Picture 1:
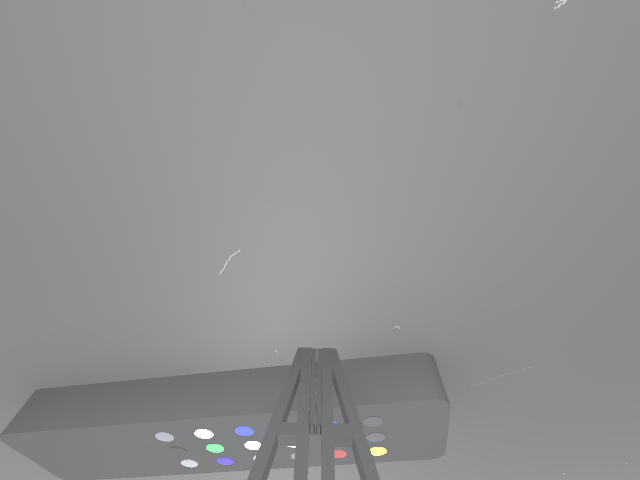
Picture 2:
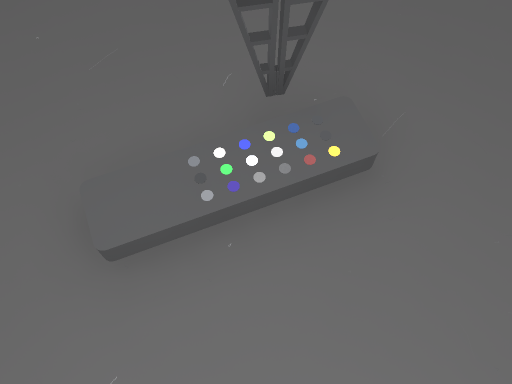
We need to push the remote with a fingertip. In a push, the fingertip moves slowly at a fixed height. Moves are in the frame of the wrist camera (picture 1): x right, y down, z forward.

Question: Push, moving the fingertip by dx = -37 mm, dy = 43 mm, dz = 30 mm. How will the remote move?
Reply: It slides, and turns clockwise by about 10° (seen from above).

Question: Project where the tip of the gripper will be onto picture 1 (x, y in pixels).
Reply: [228, 431]
